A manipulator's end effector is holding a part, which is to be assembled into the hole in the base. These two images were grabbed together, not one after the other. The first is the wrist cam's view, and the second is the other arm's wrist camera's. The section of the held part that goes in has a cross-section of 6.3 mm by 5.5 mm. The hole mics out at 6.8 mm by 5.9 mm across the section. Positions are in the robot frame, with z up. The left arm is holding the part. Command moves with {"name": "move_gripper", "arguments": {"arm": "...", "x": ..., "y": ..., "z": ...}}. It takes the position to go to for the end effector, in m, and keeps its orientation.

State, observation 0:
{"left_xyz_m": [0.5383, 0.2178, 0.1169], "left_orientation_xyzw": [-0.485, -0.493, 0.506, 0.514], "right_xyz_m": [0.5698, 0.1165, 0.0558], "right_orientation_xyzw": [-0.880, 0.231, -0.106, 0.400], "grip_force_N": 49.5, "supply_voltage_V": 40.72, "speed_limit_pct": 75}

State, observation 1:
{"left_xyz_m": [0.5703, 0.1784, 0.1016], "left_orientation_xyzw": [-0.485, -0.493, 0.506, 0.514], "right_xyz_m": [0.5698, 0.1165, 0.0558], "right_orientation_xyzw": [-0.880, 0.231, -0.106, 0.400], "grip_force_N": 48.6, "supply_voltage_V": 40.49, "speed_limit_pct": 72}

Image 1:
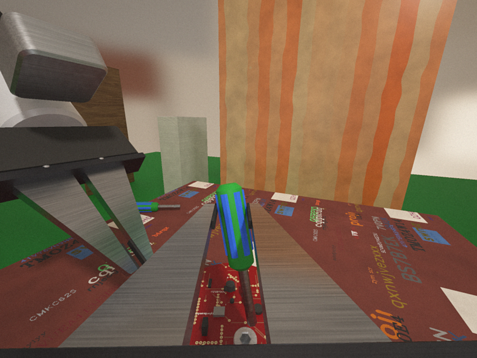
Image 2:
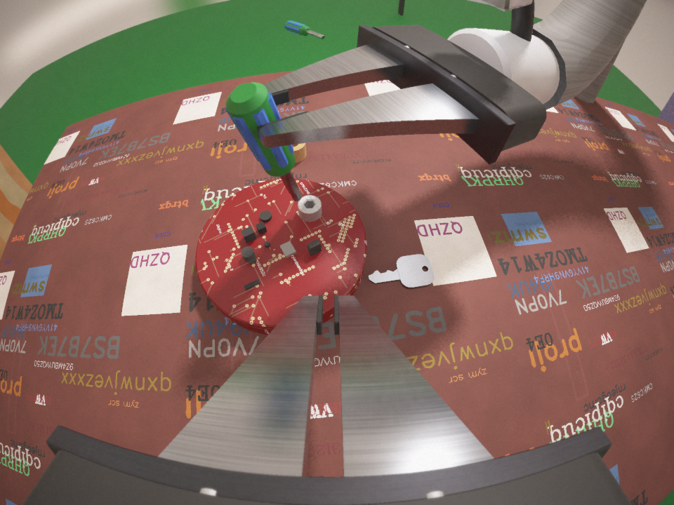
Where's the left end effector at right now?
[0.5703, 0.1784, 0.1016]
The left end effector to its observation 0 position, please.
{"name": "move_gripper", "arguments": {"arm": "left", "x": 0.5383, "y": 0.2178, "z": 0.1169}}
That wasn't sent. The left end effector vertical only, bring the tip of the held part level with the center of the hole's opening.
{"name": "move_gripper", "arguments": {"arm": "left", "x": 0.5703, "y": 0.1784, "z": 0.0969}}
